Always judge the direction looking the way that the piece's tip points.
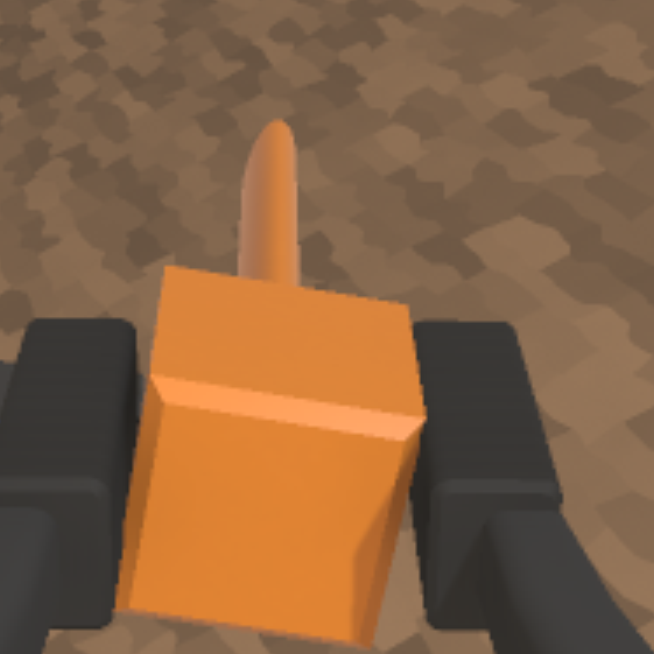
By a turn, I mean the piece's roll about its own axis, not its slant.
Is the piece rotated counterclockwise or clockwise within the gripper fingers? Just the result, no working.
clockwise

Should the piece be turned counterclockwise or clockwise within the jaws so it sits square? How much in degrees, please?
counterclockwise, 10 degrees
